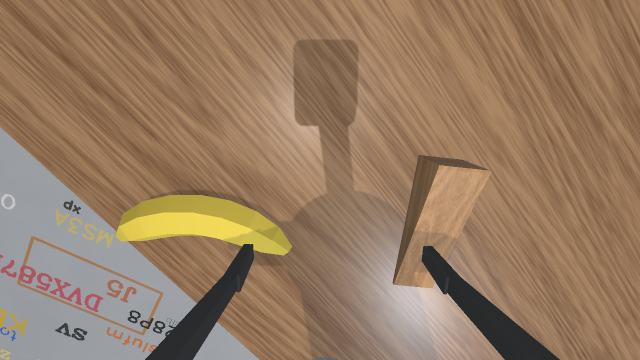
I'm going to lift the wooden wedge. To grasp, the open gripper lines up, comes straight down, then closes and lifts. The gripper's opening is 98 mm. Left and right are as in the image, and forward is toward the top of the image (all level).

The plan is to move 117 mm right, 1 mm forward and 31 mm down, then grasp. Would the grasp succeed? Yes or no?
No
